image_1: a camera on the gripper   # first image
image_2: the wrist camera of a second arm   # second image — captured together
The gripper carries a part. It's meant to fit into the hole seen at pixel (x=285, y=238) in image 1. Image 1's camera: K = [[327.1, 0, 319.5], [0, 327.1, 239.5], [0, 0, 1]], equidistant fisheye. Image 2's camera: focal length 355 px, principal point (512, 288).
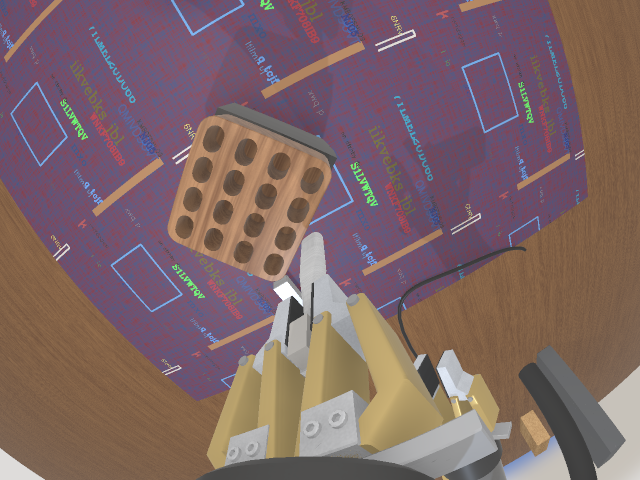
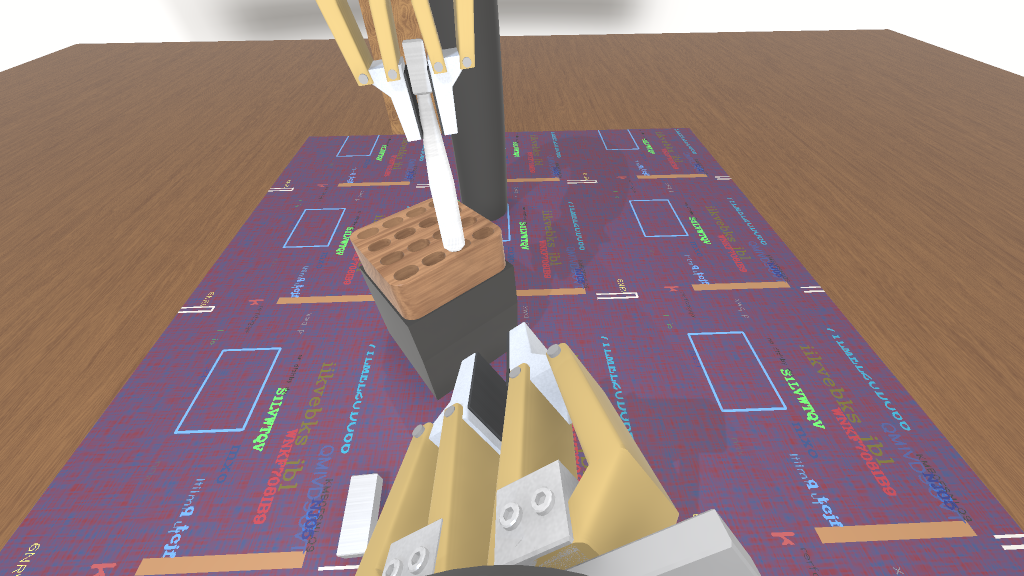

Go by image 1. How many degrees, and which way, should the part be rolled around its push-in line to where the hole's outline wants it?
29° counterclockwise.
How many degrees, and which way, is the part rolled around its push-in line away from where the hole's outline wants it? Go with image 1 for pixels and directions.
29° clockwise.
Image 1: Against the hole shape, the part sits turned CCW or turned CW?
CW
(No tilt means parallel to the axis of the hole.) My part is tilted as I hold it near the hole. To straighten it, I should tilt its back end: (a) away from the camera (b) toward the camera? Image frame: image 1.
a
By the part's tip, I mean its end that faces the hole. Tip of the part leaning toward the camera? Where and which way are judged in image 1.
No
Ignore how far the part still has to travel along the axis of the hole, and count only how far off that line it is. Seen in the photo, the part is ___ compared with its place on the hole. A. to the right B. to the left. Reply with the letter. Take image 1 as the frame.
A
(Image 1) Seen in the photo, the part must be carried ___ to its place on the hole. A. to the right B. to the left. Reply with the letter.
B
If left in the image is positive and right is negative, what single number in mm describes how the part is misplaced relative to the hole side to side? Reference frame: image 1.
-20 mm
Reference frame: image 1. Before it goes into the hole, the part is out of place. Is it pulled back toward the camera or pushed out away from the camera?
Pulled back
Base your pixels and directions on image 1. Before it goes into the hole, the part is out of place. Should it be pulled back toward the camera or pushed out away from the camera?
Pushed out
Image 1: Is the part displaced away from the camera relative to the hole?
No
